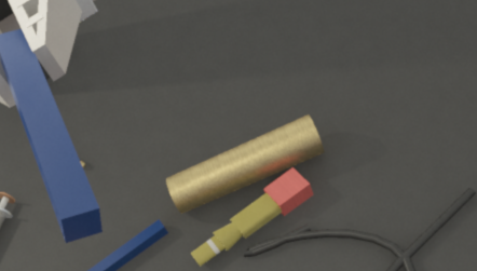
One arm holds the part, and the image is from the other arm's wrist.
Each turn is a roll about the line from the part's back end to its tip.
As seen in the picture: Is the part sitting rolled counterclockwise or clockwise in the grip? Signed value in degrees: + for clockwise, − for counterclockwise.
20.6

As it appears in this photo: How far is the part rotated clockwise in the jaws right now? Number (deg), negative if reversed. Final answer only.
20.6
